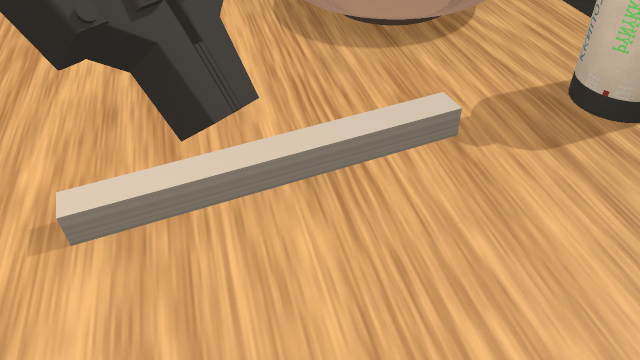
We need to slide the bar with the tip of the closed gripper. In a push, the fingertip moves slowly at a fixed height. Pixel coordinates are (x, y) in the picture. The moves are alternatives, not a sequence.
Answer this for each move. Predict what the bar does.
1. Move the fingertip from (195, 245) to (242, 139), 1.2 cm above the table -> It slides, and turns clockwise by about 30° (seen from above).
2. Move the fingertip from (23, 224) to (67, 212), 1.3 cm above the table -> It slides along with almost no turn.
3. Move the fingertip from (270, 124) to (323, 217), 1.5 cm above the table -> It slides, and turns clockwise by about 30° (seen from above).
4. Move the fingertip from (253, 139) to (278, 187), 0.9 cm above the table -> It slides, and turns counterclockwise by about 20° (seen from above).
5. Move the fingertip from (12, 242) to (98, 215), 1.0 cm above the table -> It slides along with almost no turn.
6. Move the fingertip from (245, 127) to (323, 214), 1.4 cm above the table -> It slides, and turns counterclockwise by about 30° (seen from above).
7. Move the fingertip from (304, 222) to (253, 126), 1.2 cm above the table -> It slides, and turns clockwise by about 30° (seen from above).
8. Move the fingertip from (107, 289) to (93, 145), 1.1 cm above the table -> It slides, and turns clockwise by about 30° (seen from above).
